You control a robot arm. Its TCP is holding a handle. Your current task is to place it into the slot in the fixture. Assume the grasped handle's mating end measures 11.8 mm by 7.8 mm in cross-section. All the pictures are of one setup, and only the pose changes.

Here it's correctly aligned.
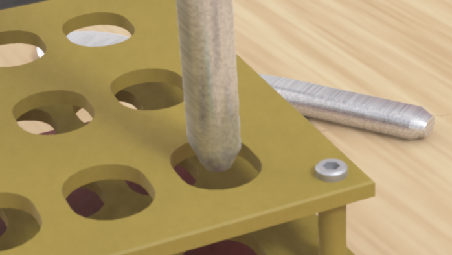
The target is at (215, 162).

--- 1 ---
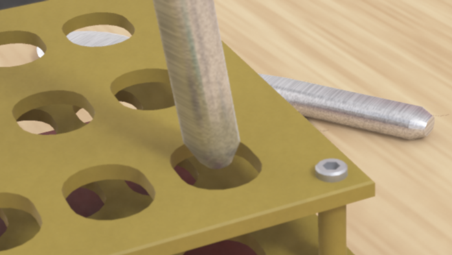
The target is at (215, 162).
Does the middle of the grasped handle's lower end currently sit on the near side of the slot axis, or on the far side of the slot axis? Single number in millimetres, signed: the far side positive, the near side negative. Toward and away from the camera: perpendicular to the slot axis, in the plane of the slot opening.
0
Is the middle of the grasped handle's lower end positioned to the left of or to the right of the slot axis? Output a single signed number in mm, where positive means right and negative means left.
0
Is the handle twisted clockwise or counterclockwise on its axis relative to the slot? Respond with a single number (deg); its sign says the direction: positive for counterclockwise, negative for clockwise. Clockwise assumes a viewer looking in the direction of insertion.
11.9
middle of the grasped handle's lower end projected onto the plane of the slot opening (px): (215, 161)

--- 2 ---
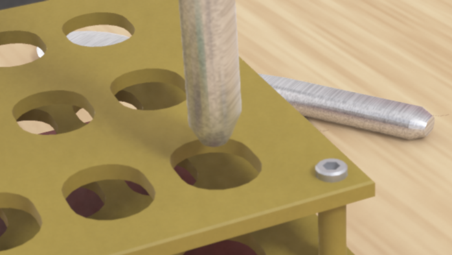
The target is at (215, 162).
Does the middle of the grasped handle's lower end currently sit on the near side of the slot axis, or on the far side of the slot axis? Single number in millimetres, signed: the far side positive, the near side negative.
0
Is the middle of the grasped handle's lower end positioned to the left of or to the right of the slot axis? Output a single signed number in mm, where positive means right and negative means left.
1
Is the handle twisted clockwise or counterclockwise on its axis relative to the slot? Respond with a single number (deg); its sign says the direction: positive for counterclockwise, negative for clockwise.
-42.3
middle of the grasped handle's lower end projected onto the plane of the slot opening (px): (218, 162)

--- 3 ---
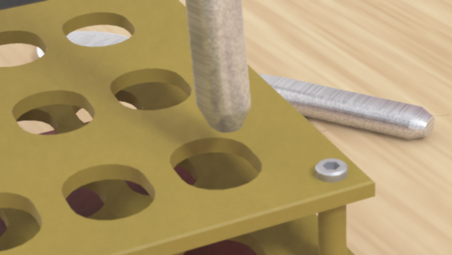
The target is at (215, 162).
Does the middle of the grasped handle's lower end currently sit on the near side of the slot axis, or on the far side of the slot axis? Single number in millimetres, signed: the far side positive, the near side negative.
3
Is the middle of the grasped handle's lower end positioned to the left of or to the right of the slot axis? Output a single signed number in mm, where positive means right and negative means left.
2
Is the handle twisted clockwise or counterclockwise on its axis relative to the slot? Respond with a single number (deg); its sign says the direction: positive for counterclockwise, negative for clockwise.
4.7
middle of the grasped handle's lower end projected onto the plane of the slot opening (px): (227, 152)

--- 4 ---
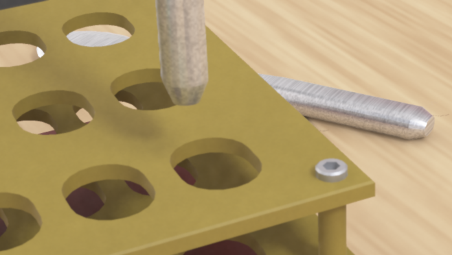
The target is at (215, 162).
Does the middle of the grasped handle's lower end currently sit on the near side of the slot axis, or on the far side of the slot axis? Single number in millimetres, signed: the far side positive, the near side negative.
4
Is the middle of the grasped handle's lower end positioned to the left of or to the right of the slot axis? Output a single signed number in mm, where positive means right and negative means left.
-4
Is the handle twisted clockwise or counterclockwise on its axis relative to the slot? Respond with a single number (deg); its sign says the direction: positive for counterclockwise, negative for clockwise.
-15.1
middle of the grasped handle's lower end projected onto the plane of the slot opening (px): (190, 154)

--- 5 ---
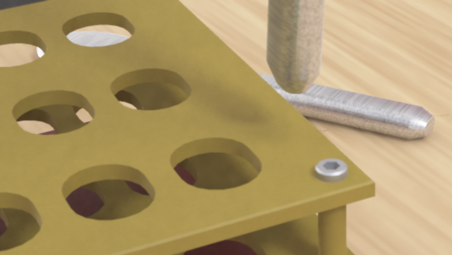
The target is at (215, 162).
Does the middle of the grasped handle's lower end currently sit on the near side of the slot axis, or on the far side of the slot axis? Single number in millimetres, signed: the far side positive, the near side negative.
8
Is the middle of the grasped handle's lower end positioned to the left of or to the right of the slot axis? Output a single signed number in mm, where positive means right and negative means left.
14
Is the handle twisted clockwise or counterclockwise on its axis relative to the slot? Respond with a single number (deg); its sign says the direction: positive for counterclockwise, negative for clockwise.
1.2
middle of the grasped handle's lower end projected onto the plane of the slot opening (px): (293, 135)

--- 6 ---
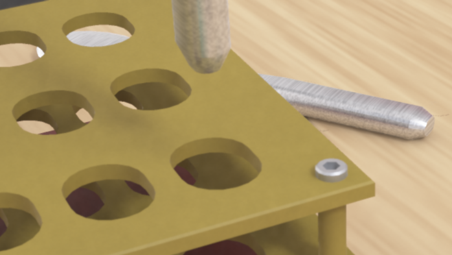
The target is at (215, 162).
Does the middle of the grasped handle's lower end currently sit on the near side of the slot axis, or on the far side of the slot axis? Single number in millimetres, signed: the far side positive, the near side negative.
1
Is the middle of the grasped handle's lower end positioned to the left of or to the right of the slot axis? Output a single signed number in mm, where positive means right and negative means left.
-1
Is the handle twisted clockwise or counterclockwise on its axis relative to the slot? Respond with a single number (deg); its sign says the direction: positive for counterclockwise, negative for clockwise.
0.0
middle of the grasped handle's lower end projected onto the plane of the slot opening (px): (211, 159)

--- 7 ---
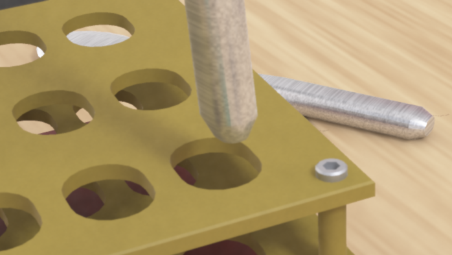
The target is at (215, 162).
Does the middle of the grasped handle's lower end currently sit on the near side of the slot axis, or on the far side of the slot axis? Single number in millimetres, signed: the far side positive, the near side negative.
-6
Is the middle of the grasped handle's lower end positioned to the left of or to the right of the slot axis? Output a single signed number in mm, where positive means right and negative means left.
3
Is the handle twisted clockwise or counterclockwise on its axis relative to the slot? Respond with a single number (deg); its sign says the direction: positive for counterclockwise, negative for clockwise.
6.0
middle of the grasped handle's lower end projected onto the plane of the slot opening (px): (233, 178)
